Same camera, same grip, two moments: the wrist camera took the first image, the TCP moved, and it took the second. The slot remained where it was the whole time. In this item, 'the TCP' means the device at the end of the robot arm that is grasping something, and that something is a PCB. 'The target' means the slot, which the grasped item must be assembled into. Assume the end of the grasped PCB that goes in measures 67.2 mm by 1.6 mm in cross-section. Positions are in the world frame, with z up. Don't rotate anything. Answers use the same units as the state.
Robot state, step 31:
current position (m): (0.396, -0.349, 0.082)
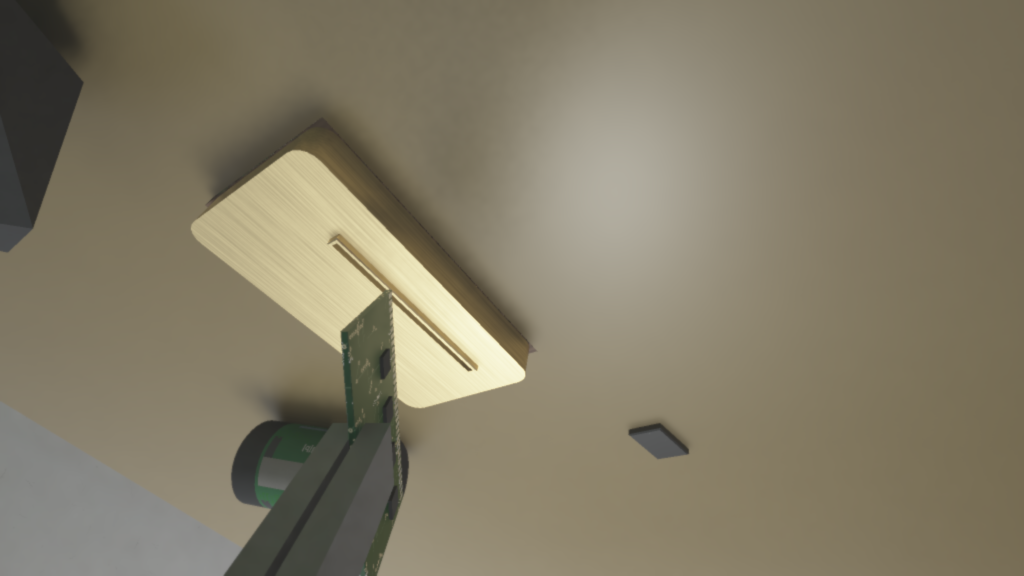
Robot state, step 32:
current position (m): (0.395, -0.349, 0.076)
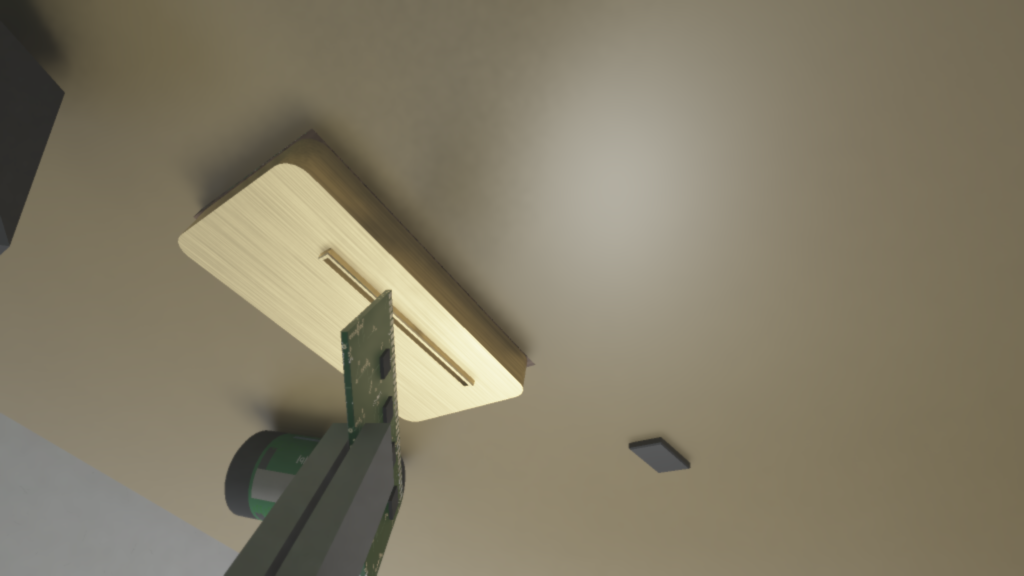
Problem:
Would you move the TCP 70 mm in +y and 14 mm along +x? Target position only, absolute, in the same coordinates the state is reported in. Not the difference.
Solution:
(0.409, -0.279, 0.076)
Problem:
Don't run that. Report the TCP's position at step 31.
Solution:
(0.396, -0.349, 0.082)
